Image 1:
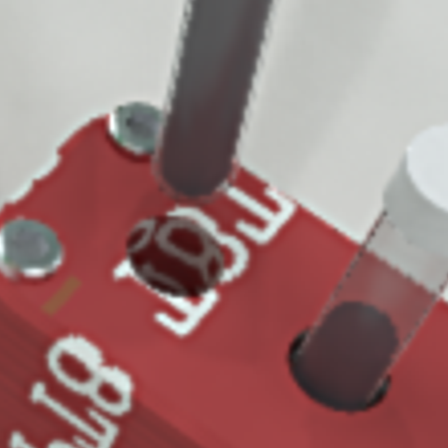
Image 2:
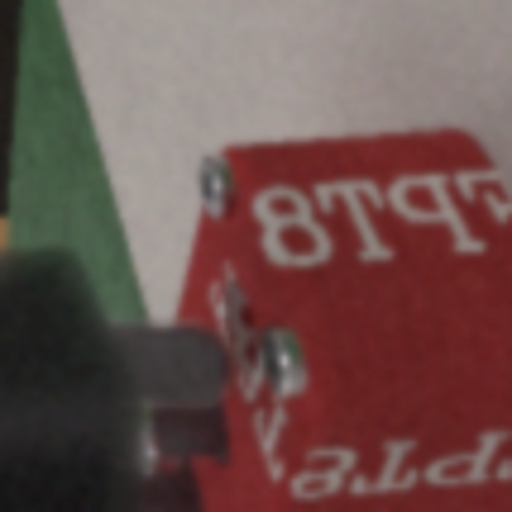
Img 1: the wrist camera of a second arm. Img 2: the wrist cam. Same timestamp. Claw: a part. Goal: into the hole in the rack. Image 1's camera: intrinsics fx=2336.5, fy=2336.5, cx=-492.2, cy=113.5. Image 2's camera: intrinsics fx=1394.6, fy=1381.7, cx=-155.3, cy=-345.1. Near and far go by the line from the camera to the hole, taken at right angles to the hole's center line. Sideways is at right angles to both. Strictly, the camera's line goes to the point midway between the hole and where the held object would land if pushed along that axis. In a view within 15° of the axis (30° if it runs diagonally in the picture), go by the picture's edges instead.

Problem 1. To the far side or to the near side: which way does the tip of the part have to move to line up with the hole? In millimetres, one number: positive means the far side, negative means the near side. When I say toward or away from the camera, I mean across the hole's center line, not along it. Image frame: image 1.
-6.0
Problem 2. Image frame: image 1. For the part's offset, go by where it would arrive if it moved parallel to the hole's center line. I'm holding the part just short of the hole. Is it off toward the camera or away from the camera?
It's off away from the camera.
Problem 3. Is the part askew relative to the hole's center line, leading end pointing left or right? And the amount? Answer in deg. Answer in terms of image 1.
right, 8°
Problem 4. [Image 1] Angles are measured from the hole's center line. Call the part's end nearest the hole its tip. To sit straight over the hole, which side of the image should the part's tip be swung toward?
Left
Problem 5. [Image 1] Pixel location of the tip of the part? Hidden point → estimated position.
(189, 190)
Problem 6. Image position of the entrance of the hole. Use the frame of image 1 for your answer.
(175, 256)
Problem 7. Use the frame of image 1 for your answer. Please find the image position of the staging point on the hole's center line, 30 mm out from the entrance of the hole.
(264, 74)
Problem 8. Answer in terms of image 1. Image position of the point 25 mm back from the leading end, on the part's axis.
(227, 23)
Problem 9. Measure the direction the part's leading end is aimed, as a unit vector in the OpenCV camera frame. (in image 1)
[0.08, 0.65, 0.76]
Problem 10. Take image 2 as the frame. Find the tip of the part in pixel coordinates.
(234, 363)
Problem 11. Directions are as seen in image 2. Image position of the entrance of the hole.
(240, 328)
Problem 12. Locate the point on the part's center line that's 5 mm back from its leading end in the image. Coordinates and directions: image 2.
(189, 362)
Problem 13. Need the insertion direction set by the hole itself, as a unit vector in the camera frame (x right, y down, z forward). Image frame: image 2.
[1.00, -0.04, 0.09]
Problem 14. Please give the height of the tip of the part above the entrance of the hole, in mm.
3.1 mm
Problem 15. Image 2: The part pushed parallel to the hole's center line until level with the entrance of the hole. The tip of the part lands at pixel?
(262, 361)
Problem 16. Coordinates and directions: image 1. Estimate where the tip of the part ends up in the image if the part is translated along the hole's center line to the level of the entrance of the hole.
(180, 207)
